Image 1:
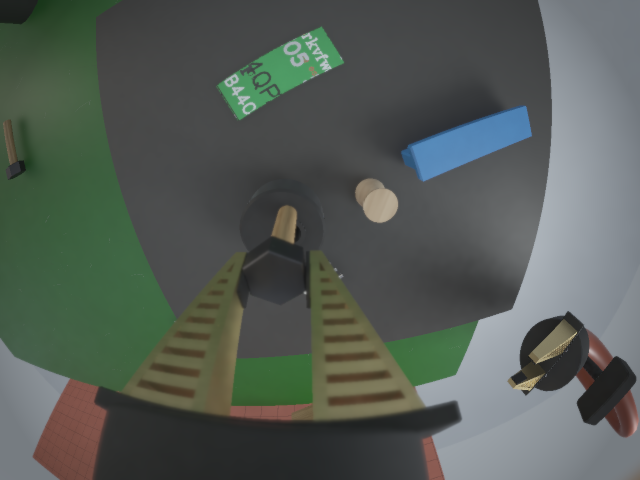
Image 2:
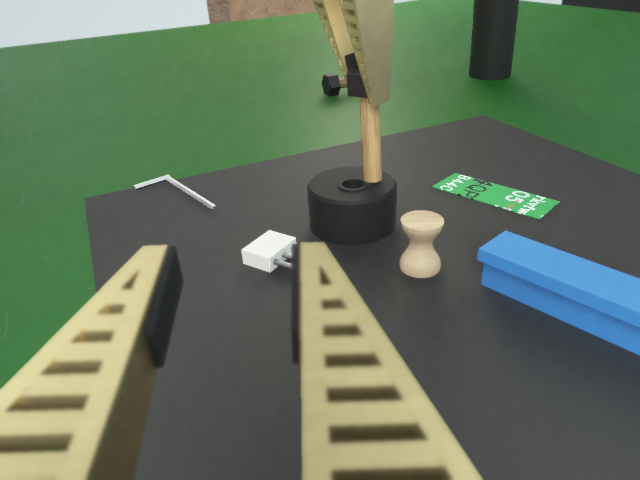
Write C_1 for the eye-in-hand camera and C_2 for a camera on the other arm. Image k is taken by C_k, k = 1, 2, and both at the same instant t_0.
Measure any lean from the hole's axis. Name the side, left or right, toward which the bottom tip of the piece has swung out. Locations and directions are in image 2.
right

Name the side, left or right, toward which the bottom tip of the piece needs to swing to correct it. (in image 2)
left

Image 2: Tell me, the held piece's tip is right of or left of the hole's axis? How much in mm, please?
right, 11 mm

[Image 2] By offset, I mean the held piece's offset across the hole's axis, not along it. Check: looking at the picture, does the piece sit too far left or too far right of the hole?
Too far right

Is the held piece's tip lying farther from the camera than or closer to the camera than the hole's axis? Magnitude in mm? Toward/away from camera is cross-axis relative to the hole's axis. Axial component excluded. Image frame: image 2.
farther, 6 mm

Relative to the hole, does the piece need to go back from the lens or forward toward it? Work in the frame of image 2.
Forward toward the lens, 6 mm.
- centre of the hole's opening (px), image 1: x=290, y=233
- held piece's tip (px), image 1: x=287, y=214
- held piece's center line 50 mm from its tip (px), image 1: x=278, y=261
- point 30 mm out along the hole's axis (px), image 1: x=287, y=259
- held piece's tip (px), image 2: x=372, y=178
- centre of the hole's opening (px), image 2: x=353, y=183
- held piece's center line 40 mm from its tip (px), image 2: x=369, y=111
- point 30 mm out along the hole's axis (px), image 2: x=352, y=134
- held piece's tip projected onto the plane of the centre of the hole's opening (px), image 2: x=372, y=179
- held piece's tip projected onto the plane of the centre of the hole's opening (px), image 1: x=287, y=214
